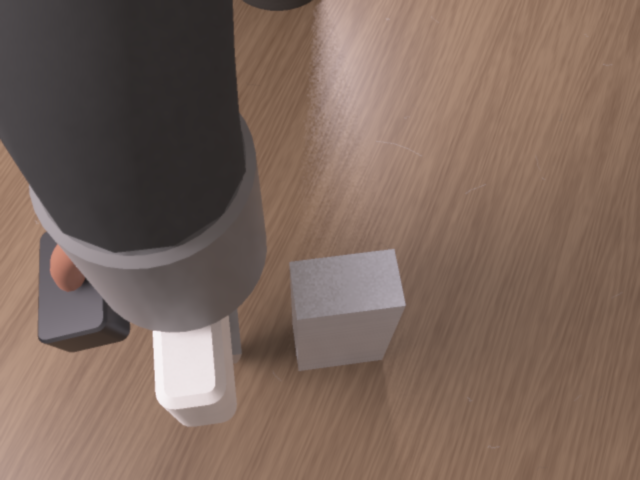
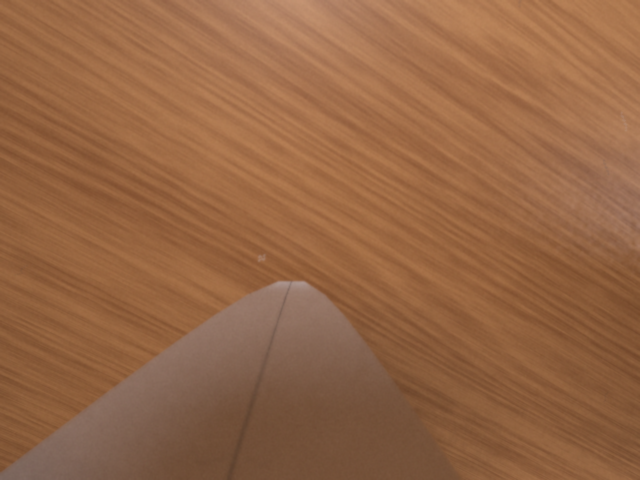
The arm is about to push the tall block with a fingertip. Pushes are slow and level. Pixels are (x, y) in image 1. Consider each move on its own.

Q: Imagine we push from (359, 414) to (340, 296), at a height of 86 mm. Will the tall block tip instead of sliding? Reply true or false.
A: true

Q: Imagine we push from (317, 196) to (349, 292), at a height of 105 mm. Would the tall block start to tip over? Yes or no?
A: Yes
